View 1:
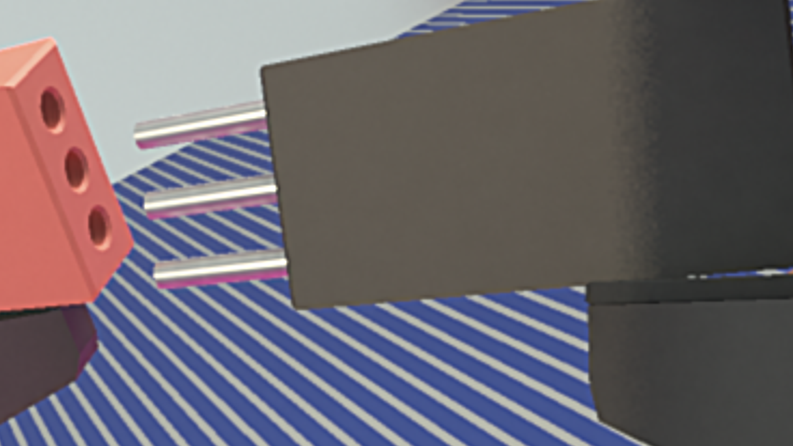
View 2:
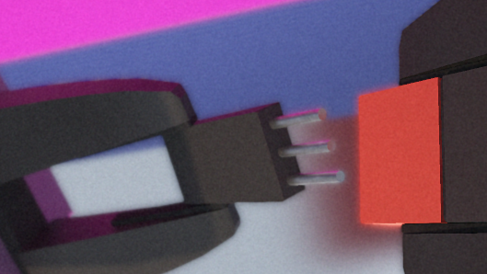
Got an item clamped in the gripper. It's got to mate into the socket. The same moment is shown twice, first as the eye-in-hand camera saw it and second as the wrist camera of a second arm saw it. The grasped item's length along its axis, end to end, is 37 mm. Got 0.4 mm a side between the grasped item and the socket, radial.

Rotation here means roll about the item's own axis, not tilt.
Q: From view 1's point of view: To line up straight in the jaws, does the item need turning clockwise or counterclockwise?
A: Clockwise
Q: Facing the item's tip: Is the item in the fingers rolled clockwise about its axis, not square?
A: Yes
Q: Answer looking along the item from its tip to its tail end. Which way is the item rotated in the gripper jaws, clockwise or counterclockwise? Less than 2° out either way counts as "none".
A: Clockwise
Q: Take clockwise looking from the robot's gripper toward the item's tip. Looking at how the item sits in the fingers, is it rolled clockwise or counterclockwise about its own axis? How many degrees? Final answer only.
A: Counterclockwise, 10°
